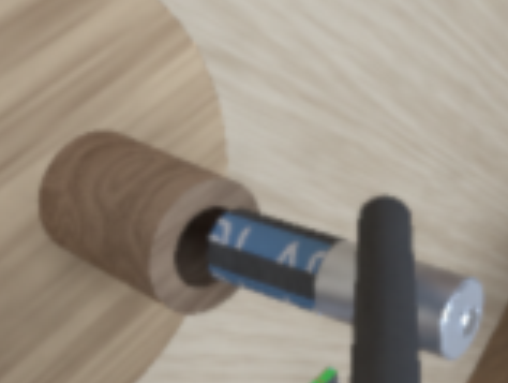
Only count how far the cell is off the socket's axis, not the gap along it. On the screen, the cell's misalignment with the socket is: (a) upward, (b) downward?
(a) upward
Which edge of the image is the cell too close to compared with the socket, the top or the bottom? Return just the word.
top
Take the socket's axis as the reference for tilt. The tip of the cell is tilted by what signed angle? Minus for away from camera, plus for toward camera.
+6°
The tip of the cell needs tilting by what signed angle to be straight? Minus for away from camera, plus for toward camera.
-6°
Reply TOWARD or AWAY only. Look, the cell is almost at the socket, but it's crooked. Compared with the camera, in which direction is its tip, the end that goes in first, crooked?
TOWARD
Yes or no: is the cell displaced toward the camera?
No
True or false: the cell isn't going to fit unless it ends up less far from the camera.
True
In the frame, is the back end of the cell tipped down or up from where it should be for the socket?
up
